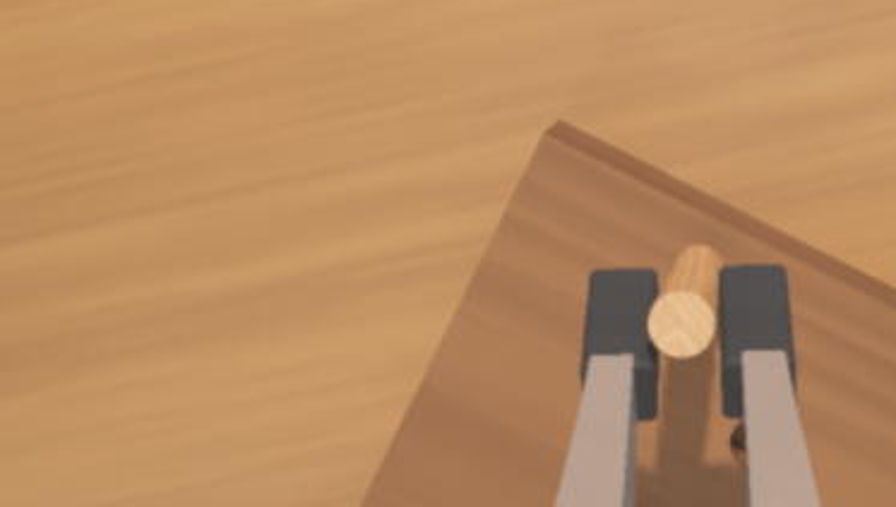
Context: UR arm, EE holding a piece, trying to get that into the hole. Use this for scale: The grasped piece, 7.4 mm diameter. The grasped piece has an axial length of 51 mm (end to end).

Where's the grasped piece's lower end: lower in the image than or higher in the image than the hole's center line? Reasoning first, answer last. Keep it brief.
Leading end at (698, 270), hole at (759, 443)
Gap along the axis ≈ 7.9 mm
Pushed straight in, it lands at (699, 260)
Its miss has a component of 183.6 px up in the image
Scale that way ≈ 6.32 px/mm
Offset = 183.6 / 6.32 = 29.1 mm
Final answer: higher
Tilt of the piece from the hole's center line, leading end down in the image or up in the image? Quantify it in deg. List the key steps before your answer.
Leading end at (698, 270)
50 mm back along its center line: (681, 323)
If it were straight, that would be at (696, 357)
The difference has a component of 33.0 px up in the image
At about 8.68 px/mm, that's 33.0 / 8.68 = 3.8 mm
Its rear end leans asin(3.8 / 50) = 4° that way, so its leading end points down in the image
Final answer: 4° down
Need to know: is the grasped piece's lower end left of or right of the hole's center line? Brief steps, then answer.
Leading end at (698, 270), hole at (759, 443)
Gap along the axis ≈ 7.9 mm
Pushed straight in, it lands at (699, 260)
Its miss has a component of 60.6 px left
Scale that way ≈ 6.48 px/mm
Offset = 60.6 / 6.48 = 9.4 mm
Final answer: left
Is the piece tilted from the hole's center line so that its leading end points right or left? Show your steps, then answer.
Leading end at (698, 270)
50 mm back along its center line: (681, 323)
If it were straight, that would be at (696, 357)
The difference has a component of 14.7 px left
At about 8.9 px/mm, that's 14.7 / 8.9 = 1.7 mm
Its rear end leans asin(1.7 / 50) = 2° that way, so its leading end points right
Final answer: right
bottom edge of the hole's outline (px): (759, 472)
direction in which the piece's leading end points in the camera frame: [0.03, -0.06, 1.00]
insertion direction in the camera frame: [0.00, -0.14, 0.99]
